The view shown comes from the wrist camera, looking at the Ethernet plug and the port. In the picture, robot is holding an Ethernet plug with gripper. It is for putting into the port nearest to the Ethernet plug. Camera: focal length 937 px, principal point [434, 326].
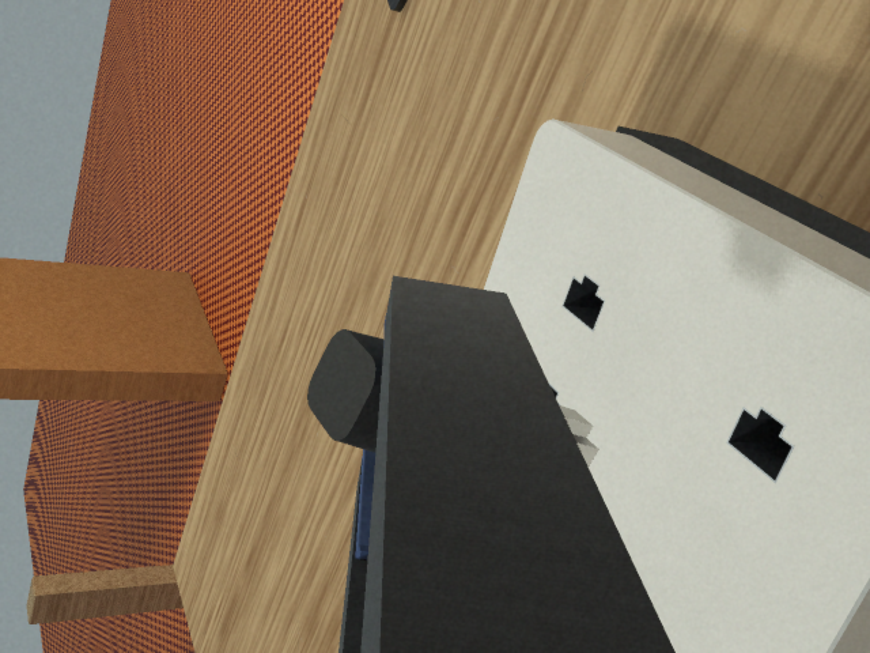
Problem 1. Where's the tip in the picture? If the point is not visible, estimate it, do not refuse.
[568, 447]
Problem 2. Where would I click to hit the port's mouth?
[759, 444]
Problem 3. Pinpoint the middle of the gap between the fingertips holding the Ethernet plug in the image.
[427, 389]
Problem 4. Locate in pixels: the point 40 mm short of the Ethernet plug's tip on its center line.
[362, 389]
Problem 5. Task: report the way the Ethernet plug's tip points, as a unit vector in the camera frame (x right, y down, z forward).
[0.77, 0.27, 0.58]
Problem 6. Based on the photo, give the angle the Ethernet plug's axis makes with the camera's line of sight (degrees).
45°
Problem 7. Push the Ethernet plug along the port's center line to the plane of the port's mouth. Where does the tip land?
[758, 443]
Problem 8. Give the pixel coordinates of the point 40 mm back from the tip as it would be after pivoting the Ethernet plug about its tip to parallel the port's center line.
[338, 453]
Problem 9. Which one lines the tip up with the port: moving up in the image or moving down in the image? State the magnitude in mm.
0 mm
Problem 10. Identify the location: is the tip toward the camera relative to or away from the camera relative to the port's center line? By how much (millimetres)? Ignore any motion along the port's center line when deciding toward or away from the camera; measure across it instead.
0 mm
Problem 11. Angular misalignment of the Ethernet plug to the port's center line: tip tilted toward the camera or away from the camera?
away
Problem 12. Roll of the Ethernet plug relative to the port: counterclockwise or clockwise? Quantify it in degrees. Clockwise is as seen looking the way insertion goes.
counterclockwise, 3°
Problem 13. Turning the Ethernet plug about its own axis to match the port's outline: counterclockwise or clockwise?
clockwise
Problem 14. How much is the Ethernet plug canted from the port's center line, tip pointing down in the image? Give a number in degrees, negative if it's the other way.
12
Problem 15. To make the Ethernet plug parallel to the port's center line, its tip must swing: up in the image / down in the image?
up
